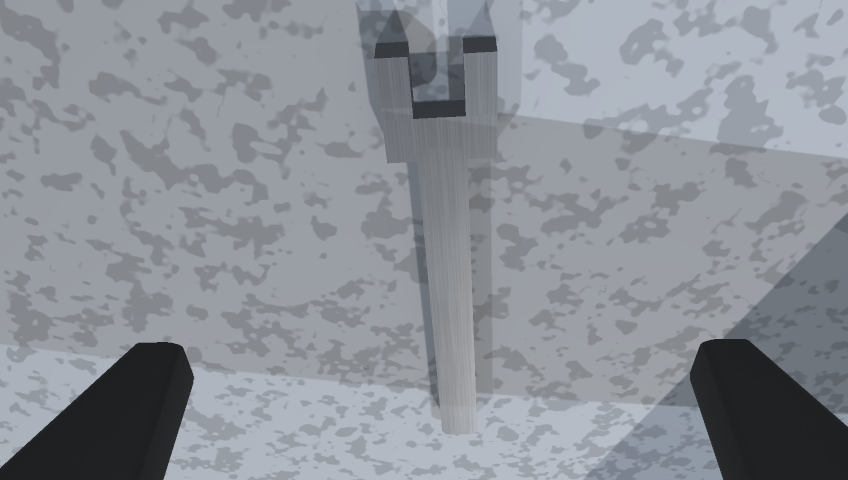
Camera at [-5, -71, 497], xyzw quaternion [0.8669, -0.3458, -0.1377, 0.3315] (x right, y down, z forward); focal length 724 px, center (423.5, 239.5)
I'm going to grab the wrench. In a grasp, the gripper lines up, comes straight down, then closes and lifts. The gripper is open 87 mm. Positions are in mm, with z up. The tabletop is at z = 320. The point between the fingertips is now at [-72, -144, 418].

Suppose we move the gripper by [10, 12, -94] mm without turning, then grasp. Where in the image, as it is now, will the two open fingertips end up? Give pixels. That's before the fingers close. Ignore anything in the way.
[262, 31] and [604, 26]

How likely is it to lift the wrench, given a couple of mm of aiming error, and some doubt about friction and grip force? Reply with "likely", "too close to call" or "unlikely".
unlikely
